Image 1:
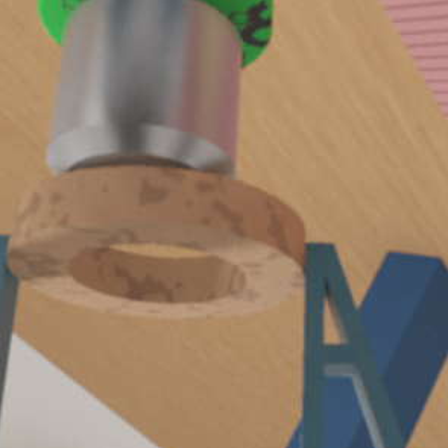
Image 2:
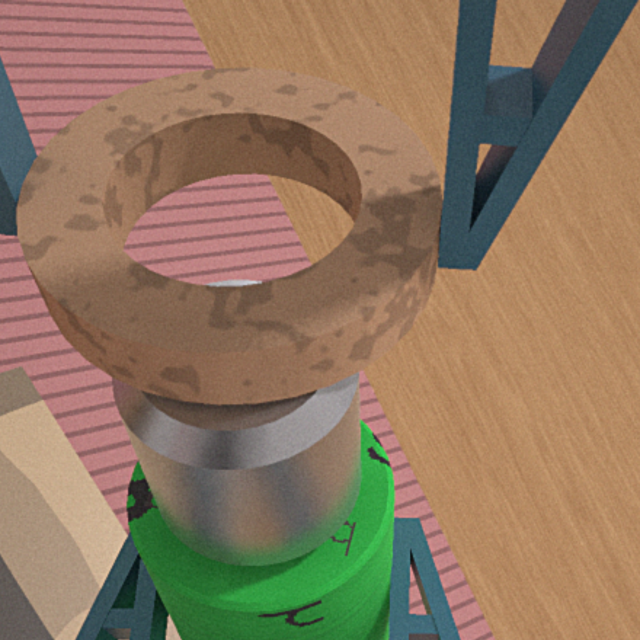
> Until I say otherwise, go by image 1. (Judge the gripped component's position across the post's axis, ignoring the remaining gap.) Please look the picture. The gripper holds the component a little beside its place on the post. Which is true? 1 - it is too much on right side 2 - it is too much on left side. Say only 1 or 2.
1
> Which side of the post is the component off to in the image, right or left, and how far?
Right, 2.6 mm
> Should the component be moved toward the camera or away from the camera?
toward the camera
